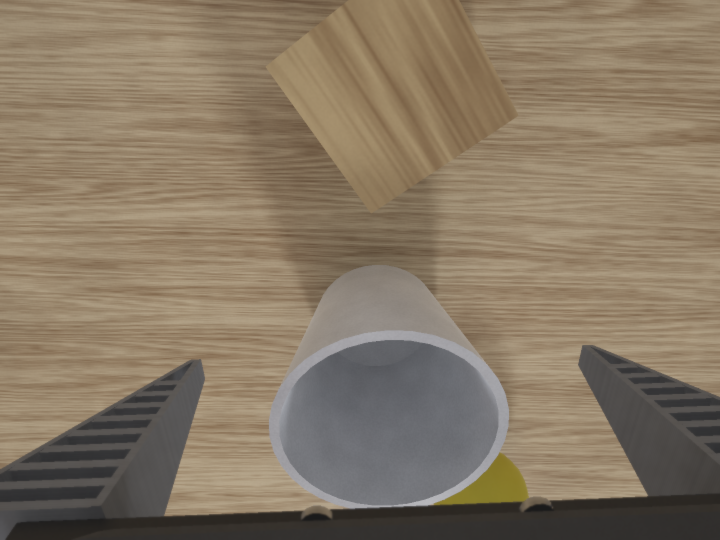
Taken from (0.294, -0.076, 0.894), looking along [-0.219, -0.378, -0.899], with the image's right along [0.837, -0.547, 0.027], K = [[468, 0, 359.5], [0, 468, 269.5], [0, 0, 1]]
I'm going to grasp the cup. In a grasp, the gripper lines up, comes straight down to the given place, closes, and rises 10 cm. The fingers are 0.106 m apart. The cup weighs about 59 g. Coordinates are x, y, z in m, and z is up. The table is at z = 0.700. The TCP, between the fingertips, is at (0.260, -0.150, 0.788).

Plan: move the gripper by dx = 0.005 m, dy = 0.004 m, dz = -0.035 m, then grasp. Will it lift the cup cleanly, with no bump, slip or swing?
No
